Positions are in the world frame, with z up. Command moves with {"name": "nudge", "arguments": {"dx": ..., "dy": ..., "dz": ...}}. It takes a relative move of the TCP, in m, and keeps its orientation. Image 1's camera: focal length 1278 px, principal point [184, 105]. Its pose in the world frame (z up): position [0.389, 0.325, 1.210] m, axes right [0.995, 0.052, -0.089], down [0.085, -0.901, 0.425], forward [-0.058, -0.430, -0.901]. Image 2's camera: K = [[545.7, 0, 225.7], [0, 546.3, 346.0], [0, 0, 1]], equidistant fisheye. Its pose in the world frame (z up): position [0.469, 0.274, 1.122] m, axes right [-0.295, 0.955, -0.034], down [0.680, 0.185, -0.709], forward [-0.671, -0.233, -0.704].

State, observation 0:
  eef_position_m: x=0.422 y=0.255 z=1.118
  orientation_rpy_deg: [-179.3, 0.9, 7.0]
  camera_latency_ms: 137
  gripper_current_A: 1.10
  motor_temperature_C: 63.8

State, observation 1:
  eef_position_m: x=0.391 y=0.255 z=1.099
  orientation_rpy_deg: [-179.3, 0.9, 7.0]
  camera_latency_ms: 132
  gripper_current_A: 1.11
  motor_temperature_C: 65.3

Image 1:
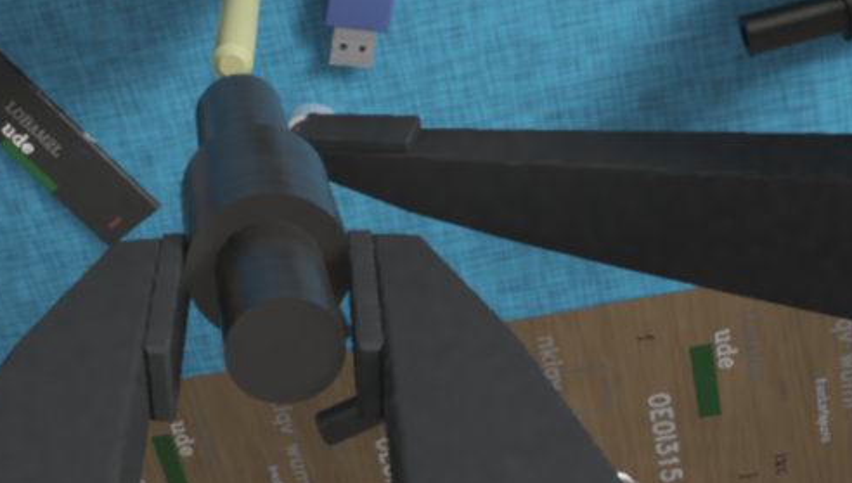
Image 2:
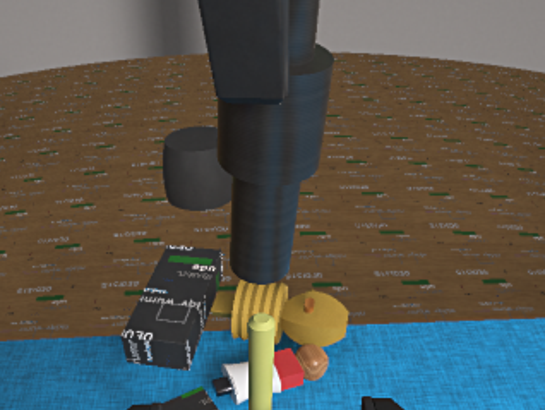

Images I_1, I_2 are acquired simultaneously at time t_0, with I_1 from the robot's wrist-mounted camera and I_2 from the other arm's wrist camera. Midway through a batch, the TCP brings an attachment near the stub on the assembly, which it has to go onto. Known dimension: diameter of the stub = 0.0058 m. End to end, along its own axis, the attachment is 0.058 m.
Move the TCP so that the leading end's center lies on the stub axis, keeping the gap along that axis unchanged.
{"name": "nudge", "arguments": {"dx": -0.002, "dy": 0.000, "dz": 0.000}}
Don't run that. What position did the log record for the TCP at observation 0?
x=0.422 y=0.255 z=1.118
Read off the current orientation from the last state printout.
[-179.3, 0.9, 7.0]
